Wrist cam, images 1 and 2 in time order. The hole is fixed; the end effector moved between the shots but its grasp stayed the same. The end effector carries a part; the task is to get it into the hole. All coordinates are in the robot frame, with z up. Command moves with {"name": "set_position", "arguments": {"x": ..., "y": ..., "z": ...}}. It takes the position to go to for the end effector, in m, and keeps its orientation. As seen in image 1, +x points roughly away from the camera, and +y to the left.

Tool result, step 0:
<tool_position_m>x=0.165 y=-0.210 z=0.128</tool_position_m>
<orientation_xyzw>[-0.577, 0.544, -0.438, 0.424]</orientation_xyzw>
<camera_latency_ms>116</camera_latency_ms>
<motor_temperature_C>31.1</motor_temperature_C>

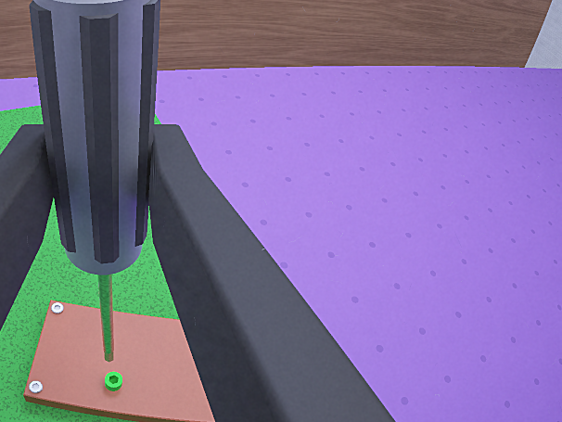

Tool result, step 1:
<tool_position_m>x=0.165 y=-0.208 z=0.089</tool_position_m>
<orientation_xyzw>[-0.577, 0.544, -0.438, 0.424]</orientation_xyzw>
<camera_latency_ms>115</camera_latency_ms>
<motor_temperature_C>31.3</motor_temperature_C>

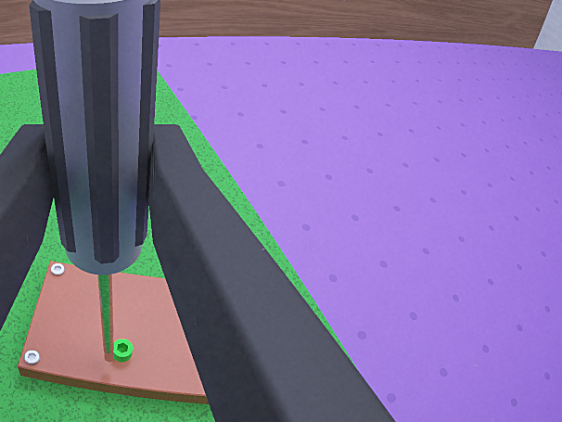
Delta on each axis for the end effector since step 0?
x=0.000 y=0.002 z=-0.039
